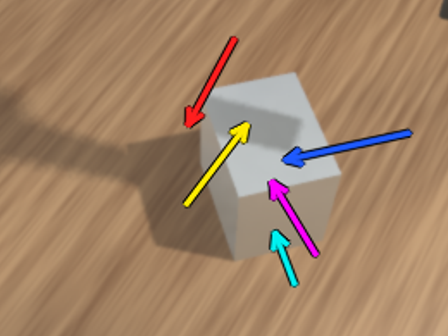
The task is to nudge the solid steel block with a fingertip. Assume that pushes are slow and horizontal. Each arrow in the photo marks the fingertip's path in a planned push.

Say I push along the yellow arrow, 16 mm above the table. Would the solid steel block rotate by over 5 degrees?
Yes.
